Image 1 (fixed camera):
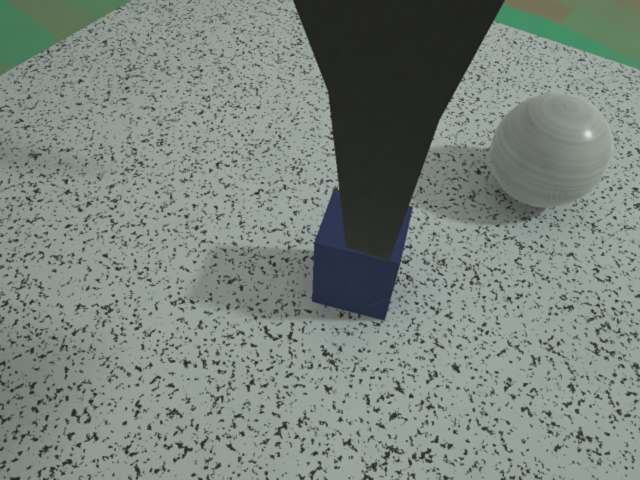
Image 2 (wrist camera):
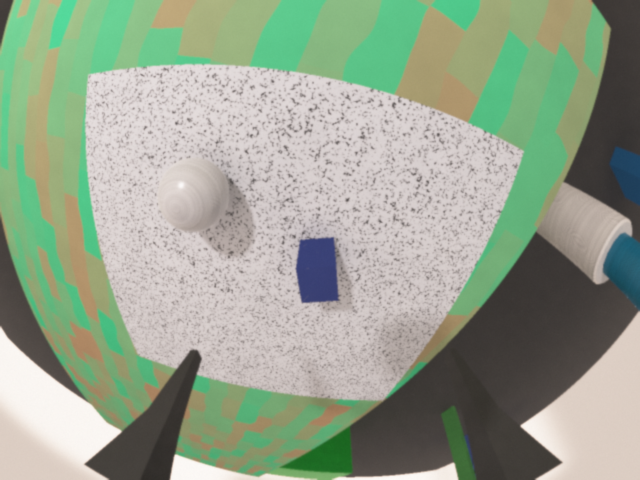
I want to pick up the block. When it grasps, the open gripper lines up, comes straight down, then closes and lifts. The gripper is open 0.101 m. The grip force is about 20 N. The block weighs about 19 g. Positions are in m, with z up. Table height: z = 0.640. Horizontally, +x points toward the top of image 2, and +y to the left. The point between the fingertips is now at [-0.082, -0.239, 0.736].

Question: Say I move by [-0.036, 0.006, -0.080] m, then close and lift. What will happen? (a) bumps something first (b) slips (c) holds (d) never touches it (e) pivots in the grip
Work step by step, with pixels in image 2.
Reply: Open fingertips: [244, 295] and [384, 294]
Their height above the table: 0.016 m
Way in: clear.
Between the pads: nothing. They close 0.007 m to the side of it.
Answer: d

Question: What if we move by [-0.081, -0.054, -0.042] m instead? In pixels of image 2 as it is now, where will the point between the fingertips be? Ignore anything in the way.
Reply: [396, 374]

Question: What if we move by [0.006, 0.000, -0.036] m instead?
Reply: [322, 292]

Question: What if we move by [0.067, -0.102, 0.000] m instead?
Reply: [592, 207]
